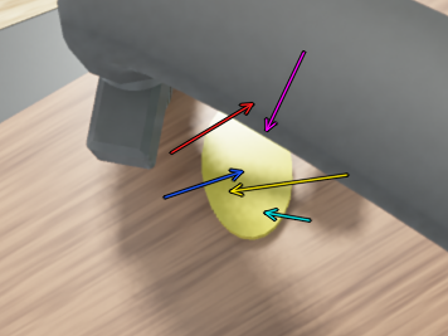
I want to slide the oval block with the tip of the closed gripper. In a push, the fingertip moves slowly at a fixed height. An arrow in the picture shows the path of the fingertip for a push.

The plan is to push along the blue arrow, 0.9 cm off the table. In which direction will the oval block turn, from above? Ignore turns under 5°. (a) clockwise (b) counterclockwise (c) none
c
